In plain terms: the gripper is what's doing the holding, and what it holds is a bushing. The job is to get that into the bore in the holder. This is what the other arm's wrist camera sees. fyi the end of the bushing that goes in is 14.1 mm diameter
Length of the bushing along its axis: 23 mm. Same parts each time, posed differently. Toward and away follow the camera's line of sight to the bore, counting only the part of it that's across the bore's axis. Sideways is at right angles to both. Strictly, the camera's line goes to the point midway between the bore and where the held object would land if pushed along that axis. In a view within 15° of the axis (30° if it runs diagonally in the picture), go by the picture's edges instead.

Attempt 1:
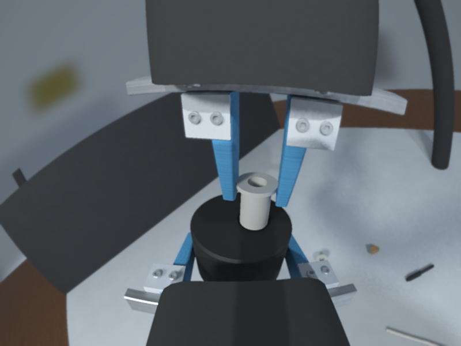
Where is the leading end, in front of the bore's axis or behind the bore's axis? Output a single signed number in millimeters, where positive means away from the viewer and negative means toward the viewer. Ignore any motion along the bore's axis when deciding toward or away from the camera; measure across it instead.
-4
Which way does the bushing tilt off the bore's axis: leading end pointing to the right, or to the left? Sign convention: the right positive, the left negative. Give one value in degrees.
-0.2
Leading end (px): (253, 220)

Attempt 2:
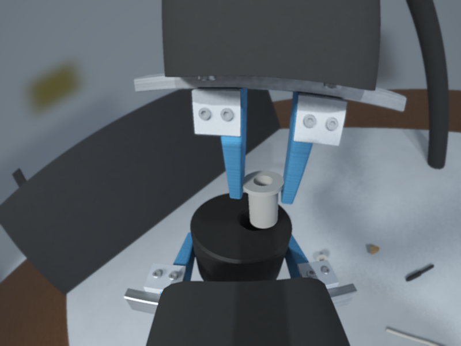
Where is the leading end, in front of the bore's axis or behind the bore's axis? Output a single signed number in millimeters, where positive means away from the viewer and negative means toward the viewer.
-2
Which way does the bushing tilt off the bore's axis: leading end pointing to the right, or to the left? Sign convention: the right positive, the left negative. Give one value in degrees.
6.1
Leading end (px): (263, 218)

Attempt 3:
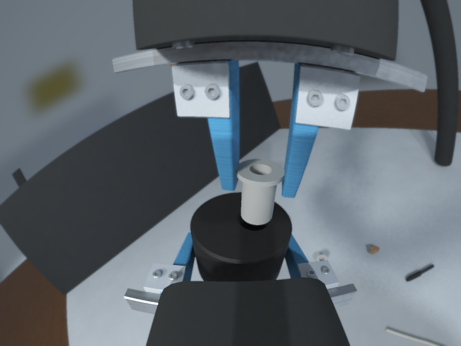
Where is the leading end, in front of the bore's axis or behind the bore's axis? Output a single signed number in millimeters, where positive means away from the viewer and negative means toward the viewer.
-10
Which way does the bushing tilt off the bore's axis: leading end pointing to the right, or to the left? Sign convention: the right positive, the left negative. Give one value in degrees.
0.0
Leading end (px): (256, 214)

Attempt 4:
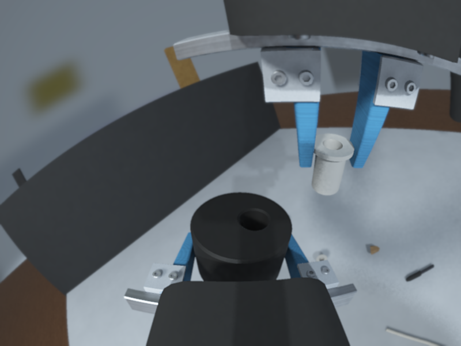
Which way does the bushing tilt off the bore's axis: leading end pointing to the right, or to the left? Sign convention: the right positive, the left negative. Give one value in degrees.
4.6
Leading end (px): (325, 184)

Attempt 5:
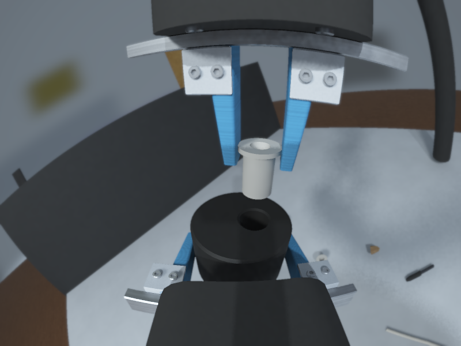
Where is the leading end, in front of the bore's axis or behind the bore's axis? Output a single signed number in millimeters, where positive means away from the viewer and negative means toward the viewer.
0
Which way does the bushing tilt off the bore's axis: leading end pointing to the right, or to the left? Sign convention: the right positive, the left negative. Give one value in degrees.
0.0
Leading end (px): (256, 190)

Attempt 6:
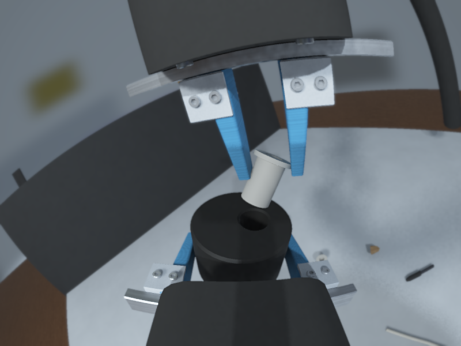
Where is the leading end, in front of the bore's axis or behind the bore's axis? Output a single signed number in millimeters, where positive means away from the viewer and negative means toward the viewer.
-2
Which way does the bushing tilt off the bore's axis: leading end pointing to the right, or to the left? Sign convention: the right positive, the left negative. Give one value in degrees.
-18.1
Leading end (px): (254, 200)
